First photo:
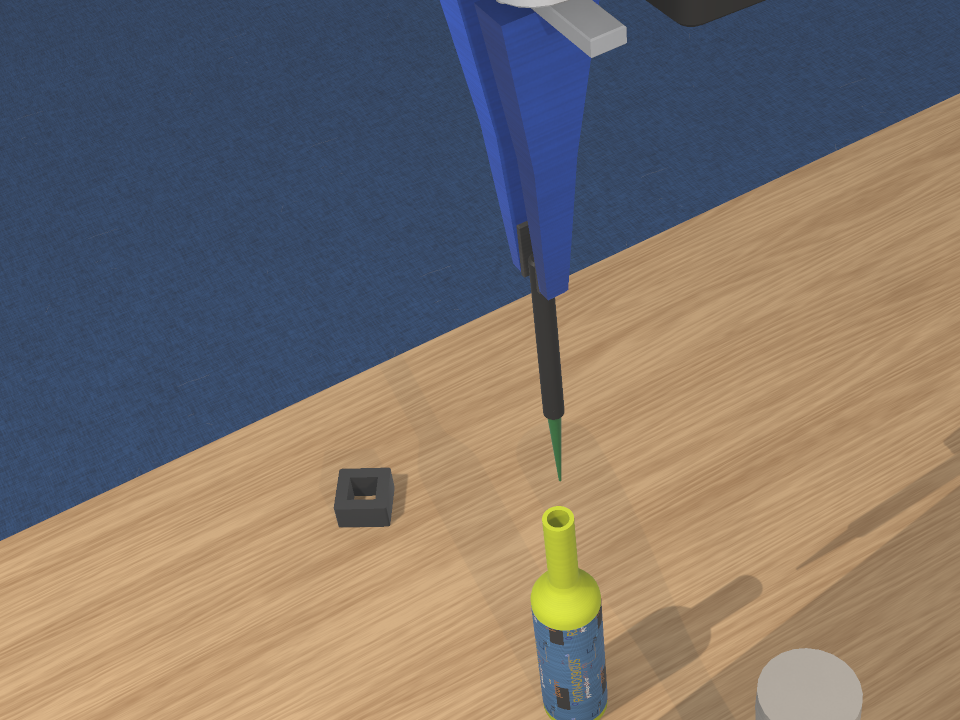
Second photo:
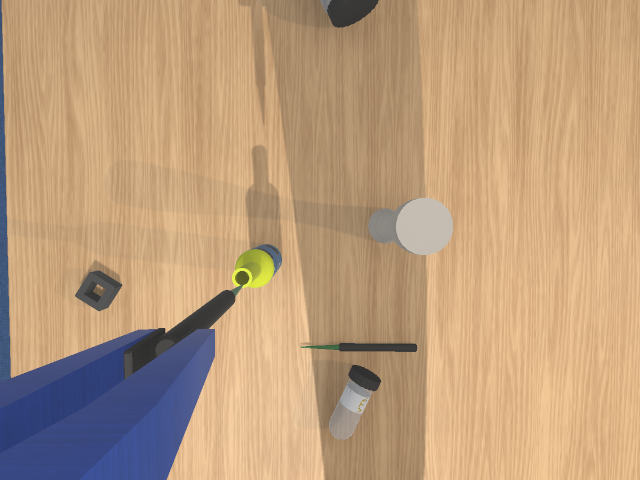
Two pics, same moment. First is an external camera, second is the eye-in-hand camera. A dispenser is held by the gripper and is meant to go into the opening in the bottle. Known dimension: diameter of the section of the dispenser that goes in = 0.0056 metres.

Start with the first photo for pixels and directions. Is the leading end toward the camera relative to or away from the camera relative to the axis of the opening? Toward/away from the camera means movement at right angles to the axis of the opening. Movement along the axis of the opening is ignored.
Toward
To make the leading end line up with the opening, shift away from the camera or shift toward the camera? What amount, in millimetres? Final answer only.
Away, 5.0 mm
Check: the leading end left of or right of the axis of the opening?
Right
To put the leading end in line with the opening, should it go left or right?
Left
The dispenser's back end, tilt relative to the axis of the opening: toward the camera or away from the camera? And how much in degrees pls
0 deg
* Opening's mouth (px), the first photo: (558, 518)
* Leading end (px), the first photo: (560, 480)
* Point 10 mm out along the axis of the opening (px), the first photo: (556, 503)
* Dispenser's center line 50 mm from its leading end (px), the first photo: (552, 395)
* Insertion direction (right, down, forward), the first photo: [0.10, 0.69, 0.71]
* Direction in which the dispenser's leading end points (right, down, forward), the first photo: [0.10, 0.69, 0.71]
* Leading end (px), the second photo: (242, 285)
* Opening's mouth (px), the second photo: (242, 278)
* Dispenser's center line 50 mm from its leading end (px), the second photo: (222, 302)
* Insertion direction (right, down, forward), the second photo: [-0.02, -0.04, 1.00]
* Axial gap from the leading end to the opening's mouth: 30.6 mm
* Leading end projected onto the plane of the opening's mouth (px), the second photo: (250, 278)
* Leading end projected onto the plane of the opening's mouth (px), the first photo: (564, 527)
